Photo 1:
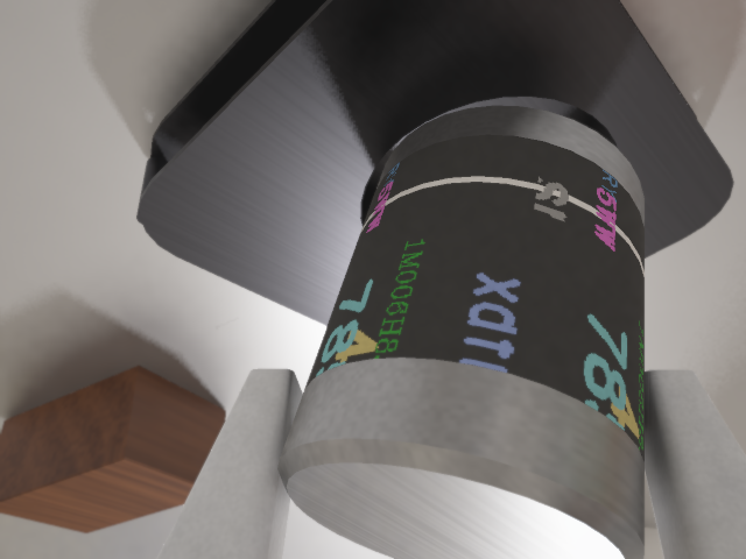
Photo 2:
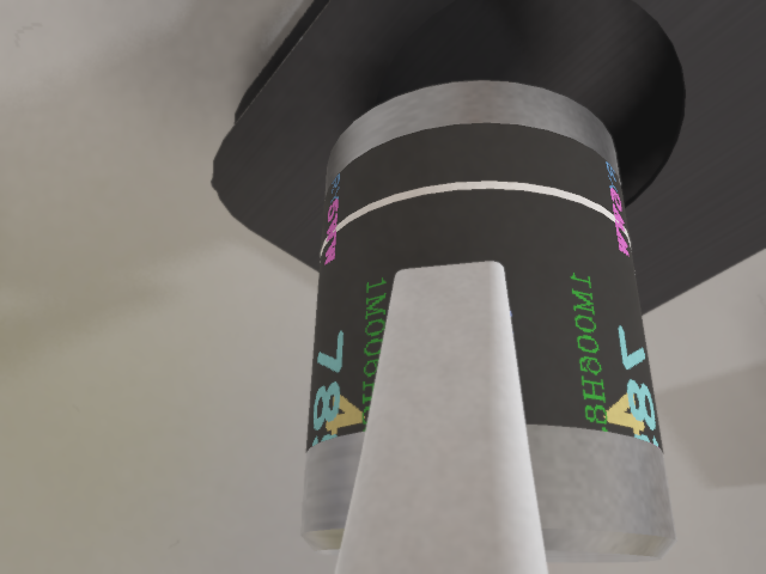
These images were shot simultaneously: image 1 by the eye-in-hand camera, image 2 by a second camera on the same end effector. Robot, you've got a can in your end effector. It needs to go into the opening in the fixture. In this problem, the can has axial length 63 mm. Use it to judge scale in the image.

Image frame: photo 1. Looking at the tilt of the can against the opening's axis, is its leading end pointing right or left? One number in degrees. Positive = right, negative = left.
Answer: 19
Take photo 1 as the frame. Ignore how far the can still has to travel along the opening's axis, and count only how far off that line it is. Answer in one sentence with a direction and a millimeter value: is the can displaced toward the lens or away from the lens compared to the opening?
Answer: It is displaced 10.0 mm toward the lens.
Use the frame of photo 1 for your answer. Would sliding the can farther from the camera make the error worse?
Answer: No
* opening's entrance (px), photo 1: [488, 204]
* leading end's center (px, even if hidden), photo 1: [505, 205]
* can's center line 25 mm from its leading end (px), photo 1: [486, 309]
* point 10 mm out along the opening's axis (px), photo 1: [498, 239]
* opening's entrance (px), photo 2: [523, 134]
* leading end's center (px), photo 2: [467, 171]
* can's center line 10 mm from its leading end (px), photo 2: [468, 220]
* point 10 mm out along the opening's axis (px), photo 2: [527, 165]
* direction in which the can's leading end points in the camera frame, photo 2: [0.02, -0.91, 0.42]
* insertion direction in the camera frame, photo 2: [0.08, -0.71, 0.70]
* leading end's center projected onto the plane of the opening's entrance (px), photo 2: [466, 139]
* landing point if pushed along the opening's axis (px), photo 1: [494, 168]
